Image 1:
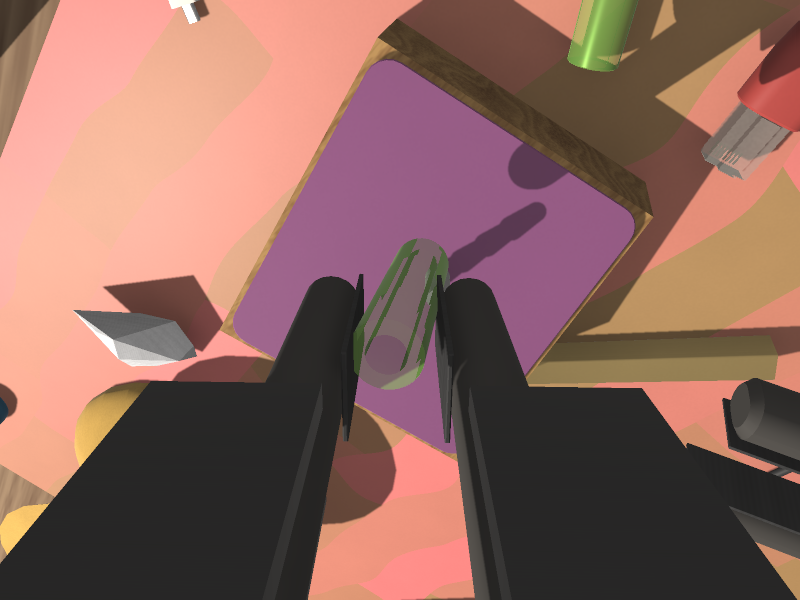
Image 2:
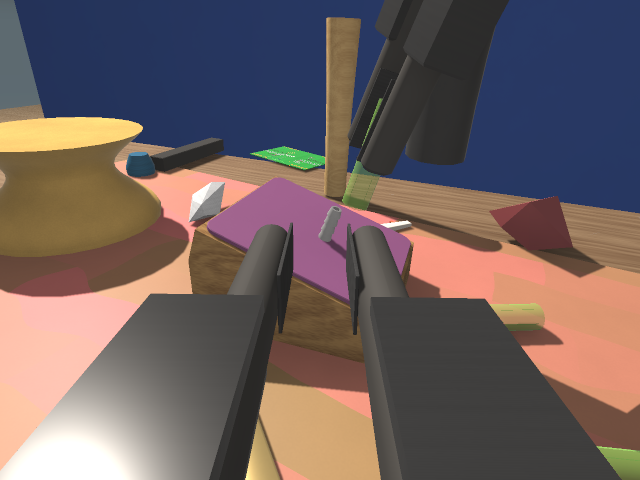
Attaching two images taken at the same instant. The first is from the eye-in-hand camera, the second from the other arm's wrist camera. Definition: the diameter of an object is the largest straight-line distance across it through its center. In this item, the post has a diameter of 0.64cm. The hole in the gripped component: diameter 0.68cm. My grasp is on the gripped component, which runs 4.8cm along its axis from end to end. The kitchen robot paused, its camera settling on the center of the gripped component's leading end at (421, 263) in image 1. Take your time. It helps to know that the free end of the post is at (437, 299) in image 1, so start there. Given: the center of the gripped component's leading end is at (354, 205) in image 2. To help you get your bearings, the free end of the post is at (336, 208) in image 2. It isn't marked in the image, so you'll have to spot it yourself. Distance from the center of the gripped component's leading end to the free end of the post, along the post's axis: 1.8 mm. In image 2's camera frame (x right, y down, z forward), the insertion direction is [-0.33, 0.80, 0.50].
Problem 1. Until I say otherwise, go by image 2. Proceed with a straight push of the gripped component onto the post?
No. Swing the gripped component's back end 2° right and 5° toward the camera, pivoting on its leading end. Move the gripped component 7 mm left and 7 mm toward the camera. Then guide it straight on.
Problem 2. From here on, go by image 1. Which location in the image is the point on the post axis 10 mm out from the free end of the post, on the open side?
(437, 315)
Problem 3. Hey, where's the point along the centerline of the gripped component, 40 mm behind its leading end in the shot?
(393, 335)
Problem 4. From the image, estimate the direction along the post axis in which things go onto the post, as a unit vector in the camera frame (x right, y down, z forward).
[0.06, -0.35, 0.93]
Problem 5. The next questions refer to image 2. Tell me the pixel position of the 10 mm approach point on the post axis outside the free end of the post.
(344, 189)
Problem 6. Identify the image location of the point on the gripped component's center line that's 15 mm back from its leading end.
(365, 175)
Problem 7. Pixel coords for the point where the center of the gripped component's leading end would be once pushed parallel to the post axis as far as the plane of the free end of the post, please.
(352, 208)
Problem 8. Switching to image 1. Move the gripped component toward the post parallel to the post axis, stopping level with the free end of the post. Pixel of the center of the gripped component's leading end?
(422, 261)
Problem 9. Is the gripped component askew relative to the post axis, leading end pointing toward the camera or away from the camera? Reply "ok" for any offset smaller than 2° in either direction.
ok
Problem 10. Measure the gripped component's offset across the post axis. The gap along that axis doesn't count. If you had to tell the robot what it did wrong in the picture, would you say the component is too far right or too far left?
I'd say it's too far left.
